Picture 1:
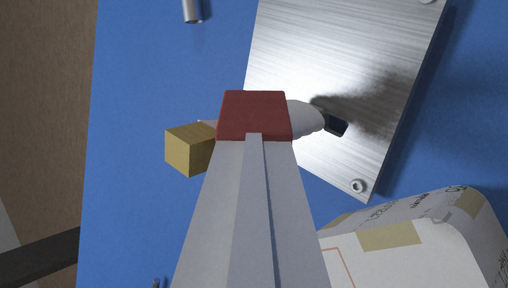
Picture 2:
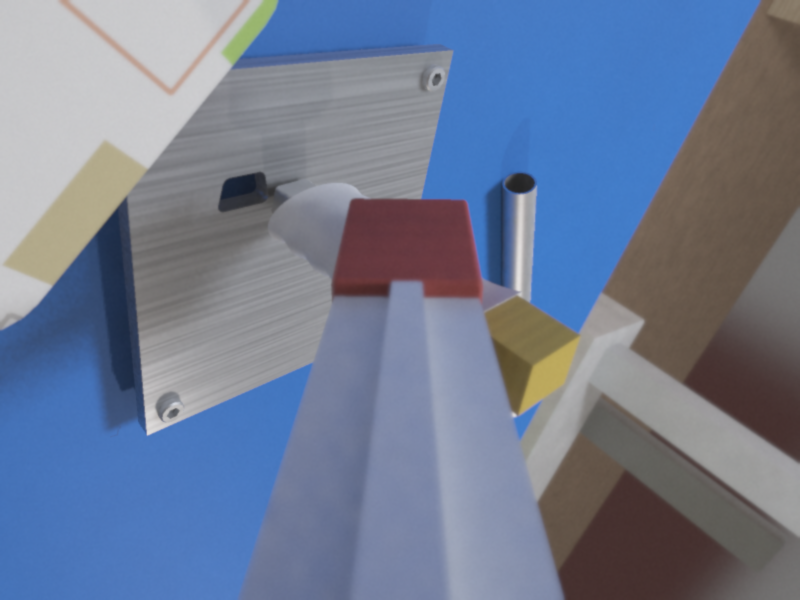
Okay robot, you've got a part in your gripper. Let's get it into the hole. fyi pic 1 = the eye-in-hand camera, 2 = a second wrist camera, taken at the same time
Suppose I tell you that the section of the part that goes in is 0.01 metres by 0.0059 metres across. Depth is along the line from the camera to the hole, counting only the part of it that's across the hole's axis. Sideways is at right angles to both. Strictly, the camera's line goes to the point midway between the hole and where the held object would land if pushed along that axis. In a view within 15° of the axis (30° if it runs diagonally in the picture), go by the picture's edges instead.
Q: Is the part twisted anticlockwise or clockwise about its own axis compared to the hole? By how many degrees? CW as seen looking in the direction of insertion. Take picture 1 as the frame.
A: Anticlockwise, 3°
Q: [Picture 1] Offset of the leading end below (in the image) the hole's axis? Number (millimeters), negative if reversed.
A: -7.7
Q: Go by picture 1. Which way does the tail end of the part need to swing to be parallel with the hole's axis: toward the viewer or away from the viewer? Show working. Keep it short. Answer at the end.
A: Leading end at x=313, y=111
50 mm back along its center line: x=221, y=139
If it were straight, that would be at x=222, y=131
The difference has a component of 3.1 px away from the viewer
At about 2.09 px/mm, that's 3.1 / 2.09 = 1.5 mm
Its tail end leans asin(1.5 / 50) = 2° that way, so its leading end points toward the viewer
So: Toward
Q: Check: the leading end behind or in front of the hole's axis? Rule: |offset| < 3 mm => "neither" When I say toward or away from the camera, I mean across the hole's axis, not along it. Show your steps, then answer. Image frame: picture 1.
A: Picture 1: leading end at x=313, y=111, hole at x=334, y=125
Picture 2: leading end at x=291, y=194, hole at x=244, y=191
Let g be the gap along the axis, d the offset away from picture 1's camera, and s the offset downward in picture 1
s ≈ -7.7 mm
In picture 1 it looks 6.5 mm out along the axis: 0.52 g + 0.85 d + 0.05 s = 6.5
In picture 2 it looks -5.6 mm across the axis (down is positive): -0.98 d - 0.18 s = -5.6
Solving: g = 1.6 mm, d = 7.1 mm
So: Behind
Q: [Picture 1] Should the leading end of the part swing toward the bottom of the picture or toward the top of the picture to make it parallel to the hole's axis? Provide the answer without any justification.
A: Down
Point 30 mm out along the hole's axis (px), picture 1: x=288, y=139
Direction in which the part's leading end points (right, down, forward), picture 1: [0.69, -0.23, 0.68]
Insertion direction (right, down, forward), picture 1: [0.69, -0.19, 0.70]
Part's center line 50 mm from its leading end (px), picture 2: x=468, y=318
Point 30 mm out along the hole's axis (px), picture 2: x=338, y=270
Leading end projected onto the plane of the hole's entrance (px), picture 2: x=287, y=191
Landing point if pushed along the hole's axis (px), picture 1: x=315, y=111
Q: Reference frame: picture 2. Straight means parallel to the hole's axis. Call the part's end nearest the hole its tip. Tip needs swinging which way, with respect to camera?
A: Toward the camera.
